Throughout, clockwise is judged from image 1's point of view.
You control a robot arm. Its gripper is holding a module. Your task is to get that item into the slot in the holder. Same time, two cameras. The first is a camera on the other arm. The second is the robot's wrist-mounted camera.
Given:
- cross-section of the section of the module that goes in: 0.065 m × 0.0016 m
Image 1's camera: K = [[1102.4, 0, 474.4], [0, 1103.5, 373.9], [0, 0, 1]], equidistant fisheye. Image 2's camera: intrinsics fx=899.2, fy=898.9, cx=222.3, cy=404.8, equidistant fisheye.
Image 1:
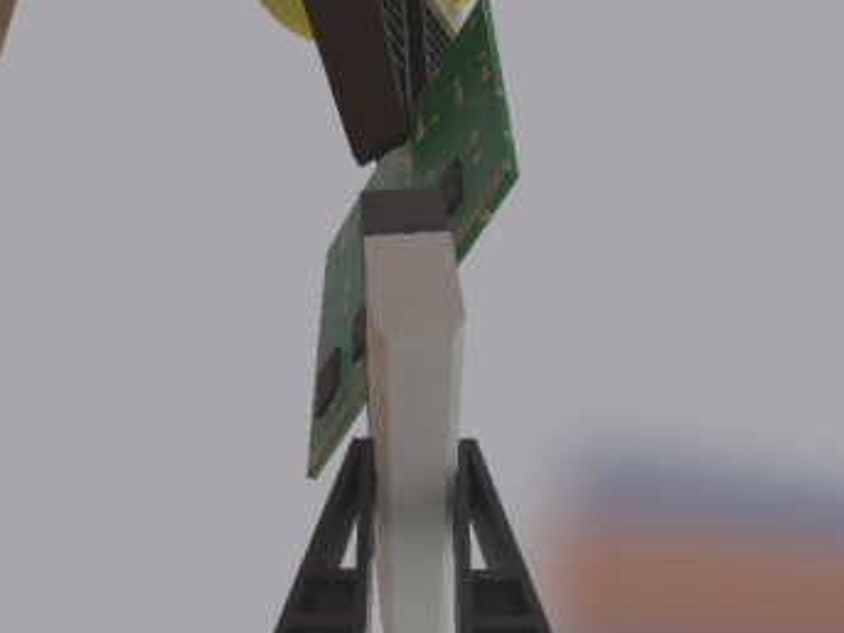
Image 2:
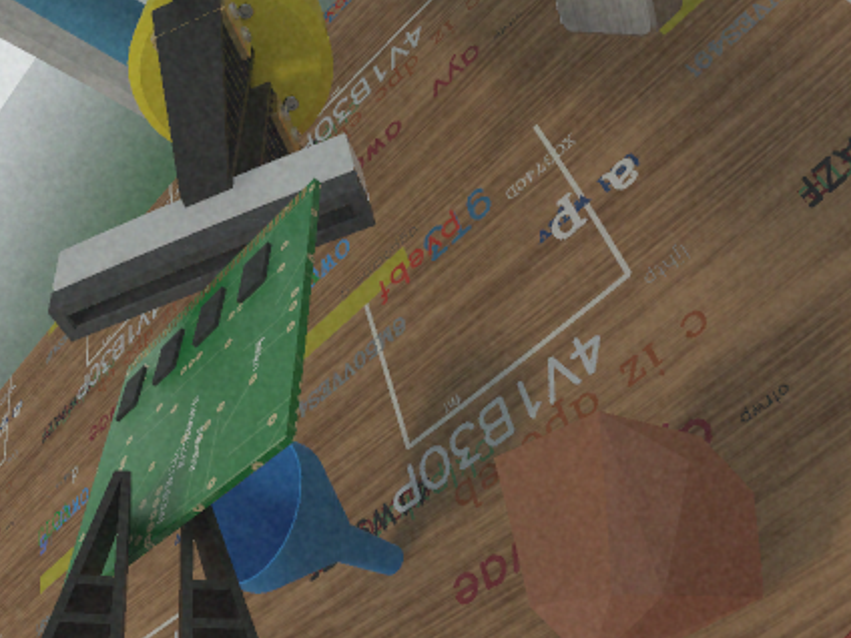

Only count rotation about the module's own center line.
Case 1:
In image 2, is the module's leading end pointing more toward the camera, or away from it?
away
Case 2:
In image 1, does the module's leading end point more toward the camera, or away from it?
toward
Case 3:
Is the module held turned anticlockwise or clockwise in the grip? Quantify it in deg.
32° anticlockwise
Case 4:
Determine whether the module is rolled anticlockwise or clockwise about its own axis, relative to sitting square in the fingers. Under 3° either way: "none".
anticlockwise
